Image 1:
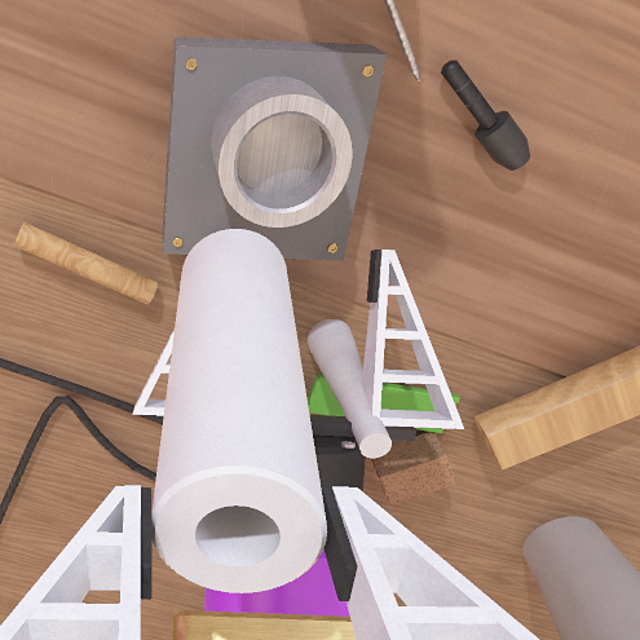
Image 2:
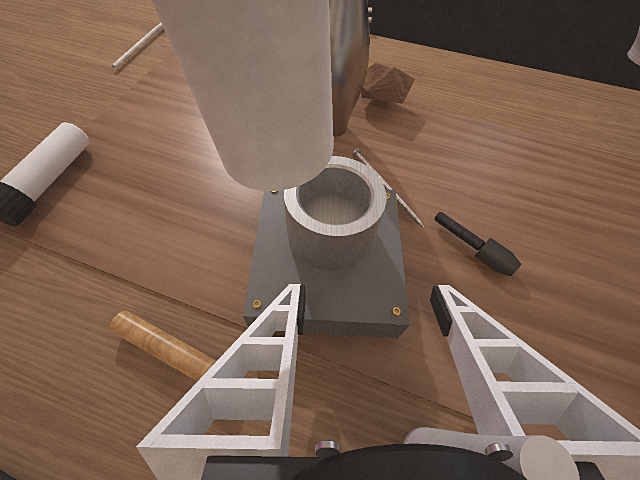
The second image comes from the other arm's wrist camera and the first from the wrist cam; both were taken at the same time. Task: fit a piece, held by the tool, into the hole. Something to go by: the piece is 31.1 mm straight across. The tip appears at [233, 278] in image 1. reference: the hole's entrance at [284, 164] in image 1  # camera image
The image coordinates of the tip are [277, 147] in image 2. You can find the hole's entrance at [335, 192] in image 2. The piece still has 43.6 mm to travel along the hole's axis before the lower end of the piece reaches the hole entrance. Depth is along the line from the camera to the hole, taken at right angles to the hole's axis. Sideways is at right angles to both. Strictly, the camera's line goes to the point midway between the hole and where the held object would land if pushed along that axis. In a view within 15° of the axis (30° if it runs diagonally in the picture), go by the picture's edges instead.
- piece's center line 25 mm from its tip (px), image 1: [234, 318]
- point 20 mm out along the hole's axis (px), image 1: [295, 183]
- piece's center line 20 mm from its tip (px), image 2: [262, 80]
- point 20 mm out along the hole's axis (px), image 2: [339, 158]
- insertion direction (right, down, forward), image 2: [-0.04, 0.53, 0.85]
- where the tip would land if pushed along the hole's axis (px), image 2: [285, 233]
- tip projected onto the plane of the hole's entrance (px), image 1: [220, 225]
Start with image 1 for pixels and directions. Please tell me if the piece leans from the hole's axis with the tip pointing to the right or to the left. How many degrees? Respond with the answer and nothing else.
5° right
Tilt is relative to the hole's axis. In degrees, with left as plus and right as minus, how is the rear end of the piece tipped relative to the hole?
+5°
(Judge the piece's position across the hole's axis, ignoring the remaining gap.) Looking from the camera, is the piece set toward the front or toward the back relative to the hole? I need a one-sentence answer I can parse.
It is set toward the back.
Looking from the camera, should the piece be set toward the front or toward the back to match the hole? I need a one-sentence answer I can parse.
It should be set toward the front.
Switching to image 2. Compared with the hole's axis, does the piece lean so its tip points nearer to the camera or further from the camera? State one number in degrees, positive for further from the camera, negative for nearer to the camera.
1
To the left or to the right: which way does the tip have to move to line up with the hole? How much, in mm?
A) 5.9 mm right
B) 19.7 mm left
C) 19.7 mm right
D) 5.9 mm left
C
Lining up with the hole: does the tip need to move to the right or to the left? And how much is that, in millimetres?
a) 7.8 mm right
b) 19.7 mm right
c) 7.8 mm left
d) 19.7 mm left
b
